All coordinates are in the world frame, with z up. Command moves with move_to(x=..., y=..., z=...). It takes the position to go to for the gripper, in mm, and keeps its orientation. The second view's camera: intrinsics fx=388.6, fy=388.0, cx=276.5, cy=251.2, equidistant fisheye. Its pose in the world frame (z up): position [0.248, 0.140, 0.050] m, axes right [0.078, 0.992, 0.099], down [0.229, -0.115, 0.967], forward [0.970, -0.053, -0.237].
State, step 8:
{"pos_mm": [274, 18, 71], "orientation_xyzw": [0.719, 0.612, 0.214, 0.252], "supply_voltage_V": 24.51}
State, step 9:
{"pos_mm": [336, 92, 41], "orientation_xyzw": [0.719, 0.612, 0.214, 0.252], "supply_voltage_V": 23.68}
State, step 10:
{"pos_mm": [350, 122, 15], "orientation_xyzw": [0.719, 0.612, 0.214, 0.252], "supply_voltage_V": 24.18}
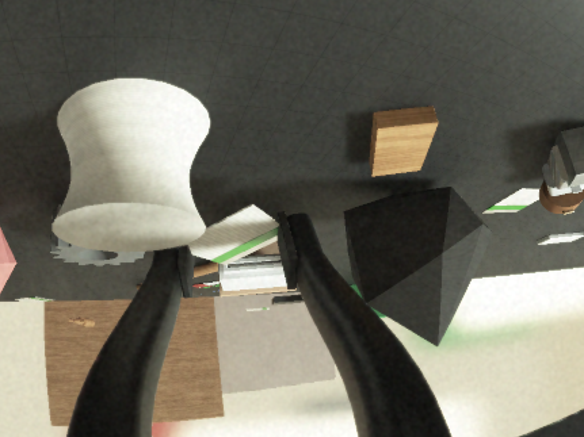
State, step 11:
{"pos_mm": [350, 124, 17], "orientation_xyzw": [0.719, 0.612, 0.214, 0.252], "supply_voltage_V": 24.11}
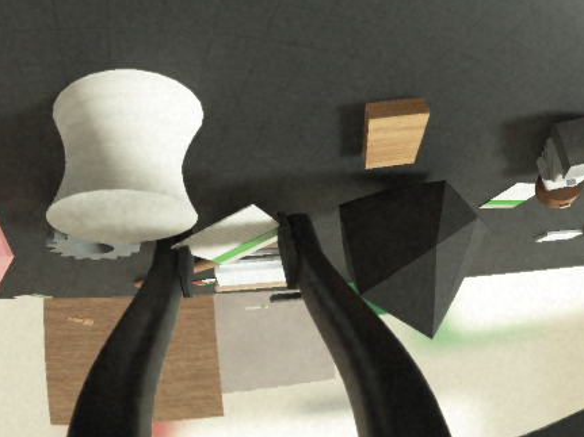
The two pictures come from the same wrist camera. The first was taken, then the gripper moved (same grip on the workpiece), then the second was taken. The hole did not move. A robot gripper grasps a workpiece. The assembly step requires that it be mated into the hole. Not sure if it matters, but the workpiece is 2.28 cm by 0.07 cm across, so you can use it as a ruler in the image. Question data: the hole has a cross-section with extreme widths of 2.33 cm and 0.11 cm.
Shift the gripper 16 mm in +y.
move_to(x=350, y=140, z=17)
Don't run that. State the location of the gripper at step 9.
[336, 92, 41]
